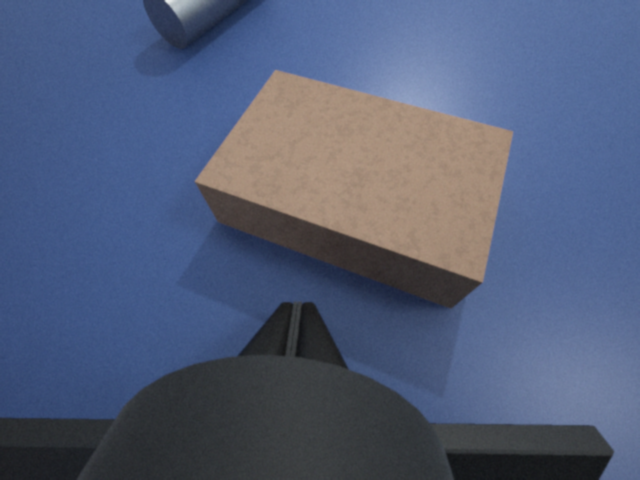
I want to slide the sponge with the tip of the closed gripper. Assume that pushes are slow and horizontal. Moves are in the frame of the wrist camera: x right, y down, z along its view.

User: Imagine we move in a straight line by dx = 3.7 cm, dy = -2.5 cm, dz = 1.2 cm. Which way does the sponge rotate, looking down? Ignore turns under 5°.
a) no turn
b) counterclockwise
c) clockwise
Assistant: b

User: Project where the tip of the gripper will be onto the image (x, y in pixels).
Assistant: (399, 243)

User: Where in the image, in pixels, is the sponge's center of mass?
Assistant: (356, 179)

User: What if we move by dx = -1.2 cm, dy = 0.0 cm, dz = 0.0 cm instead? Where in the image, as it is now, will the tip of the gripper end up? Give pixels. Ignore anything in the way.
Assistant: (264, 316)
